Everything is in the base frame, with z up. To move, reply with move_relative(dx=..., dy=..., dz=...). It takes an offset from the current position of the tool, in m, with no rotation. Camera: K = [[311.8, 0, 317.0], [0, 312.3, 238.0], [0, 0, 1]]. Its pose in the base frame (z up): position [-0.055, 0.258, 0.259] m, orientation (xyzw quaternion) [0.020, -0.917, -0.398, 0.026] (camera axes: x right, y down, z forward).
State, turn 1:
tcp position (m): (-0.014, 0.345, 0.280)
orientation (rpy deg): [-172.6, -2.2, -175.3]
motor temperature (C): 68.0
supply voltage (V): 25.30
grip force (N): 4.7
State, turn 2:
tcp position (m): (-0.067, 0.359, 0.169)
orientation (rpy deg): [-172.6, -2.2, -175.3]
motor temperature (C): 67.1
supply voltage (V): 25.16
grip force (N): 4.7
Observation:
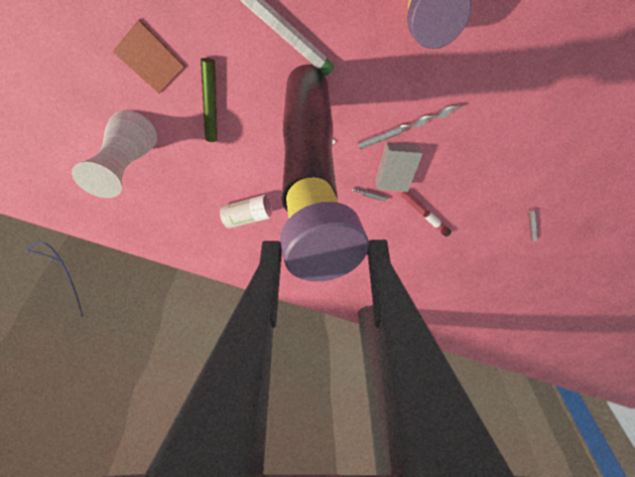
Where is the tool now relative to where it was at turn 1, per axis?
(-0.053, 0.014, -0.111)
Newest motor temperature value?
67.1 C
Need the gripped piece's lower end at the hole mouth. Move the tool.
move_relative(dx=0.000, dy=0.004, dz=-0.003)
